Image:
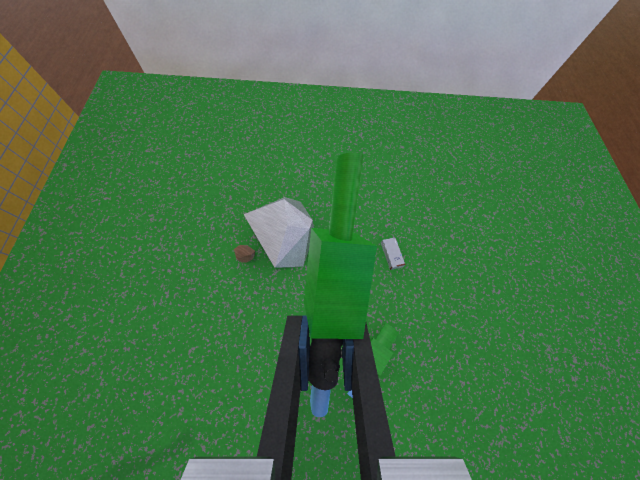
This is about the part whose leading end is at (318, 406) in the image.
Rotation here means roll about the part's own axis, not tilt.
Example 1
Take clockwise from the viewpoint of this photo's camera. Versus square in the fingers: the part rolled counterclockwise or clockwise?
counterclockwise
